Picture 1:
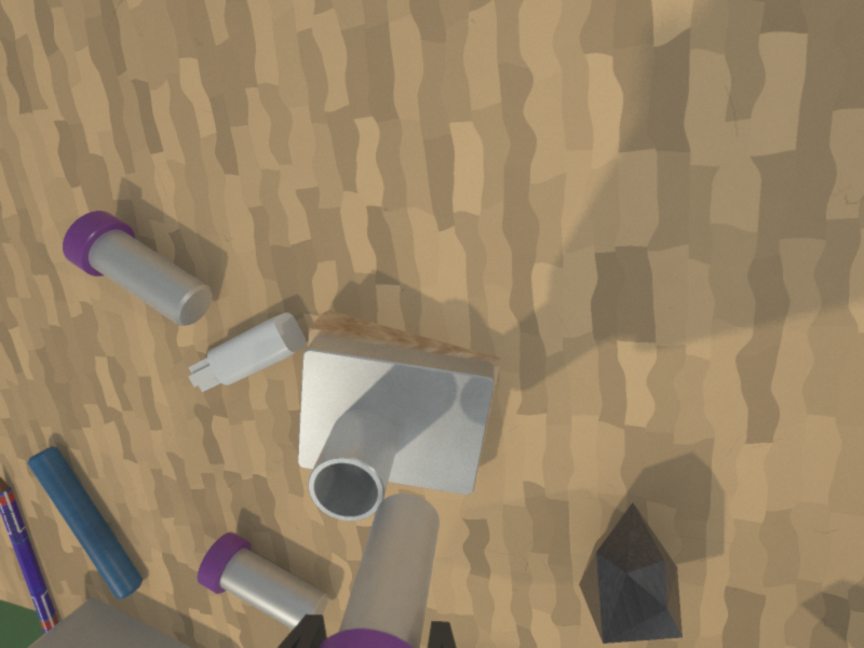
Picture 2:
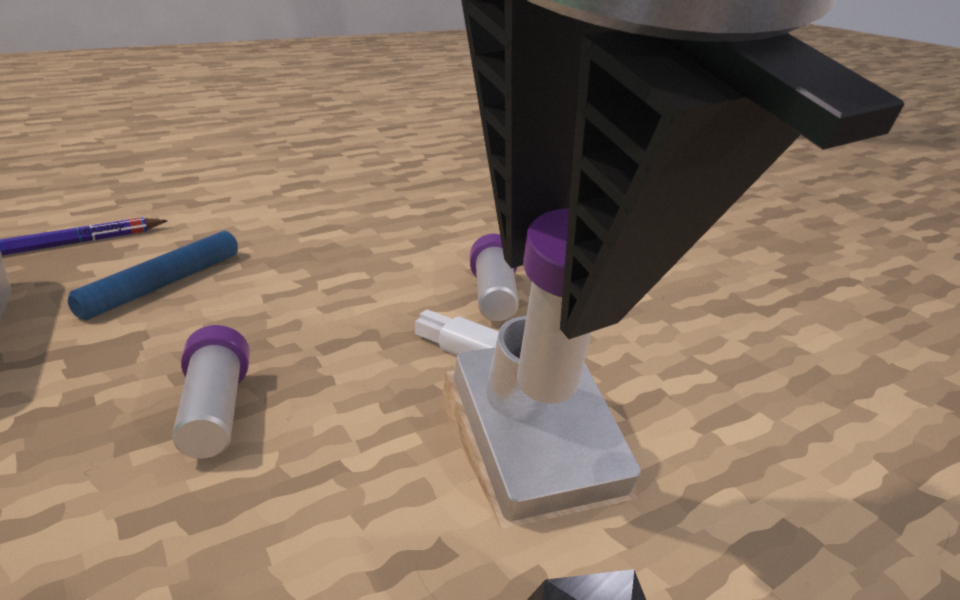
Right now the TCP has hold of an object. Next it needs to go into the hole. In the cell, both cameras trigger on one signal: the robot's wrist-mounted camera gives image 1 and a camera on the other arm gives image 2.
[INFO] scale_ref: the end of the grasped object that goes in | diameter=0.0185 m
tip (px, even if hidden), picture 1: (408,516)
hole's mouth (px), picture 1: (345,490)
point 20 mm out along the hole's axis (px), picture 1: (327,539)
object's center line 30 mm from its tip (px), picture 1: (387,606)
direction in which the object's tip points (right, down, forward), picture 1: [0.13, -0.40, 0.91]
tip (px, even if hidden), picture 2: (547,382)
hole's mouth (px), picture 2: (532,340)
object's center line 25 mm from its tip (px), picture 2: (559,323)
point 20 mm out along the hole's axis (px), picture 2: (544,295)
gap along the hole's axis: 3 mm
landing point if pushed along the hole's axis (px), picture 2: (545,387)
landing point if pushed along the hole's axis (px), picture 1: (409,509)
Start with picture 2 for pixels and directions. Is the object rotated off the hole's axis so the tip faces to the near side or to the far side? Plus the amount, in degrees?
0°
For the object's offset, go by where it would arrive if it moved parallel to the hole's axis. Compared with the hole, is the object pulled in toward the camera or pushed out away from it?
Pulled in
